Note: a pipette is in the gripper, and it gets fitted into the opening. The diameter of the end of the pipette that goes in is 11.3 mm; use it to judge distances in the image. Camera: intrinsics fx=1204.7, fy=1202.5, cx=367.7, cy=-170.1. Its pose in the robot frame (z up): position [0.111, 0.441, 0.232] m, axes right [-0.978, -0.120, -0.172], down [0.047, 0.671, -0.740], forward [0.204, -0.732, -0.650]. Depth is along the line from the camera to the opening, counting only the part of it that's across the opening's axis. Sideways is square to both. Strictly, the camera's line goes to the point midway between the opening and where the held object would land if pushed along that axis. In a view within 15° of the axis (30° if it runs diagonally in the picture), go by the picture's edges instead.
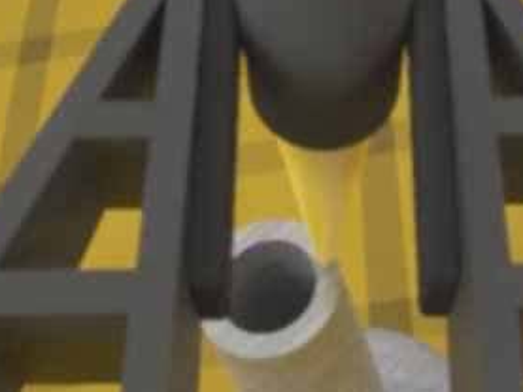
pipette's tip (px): [324, 255]
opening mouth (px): [267, 285]
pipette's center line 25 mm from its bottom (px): [324, 180]
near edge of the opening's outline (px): [284, 328]
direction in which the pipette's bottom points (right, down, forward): [-0.03, 0.60, 0.80]
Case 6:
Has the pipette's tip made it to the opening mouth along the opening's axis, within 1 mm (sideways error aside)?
yes
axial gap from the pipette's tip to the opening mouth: 0 mm
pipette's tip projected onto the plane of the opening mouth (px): [325, 257]
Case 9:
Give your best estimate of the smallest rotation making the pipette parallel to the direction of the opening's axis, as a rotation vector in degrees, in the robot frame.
[10, 13, 0]
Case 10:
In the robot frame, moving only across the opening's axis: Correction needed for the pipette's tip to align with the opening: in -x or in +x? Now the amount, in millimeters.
7 mm +x
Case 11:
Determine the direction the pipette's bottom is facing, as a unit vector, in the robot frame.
[0.22, -0.18, -0.96]
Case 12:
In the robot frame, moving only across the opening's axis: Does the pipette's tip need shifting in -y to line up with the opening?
no
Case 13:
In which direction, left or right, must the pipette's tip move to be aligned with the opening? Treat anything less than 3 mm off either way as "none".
left
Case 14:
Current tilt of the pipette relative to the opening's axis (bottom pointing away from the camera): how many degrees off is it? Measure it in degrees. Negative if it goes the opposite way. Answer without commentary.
+15
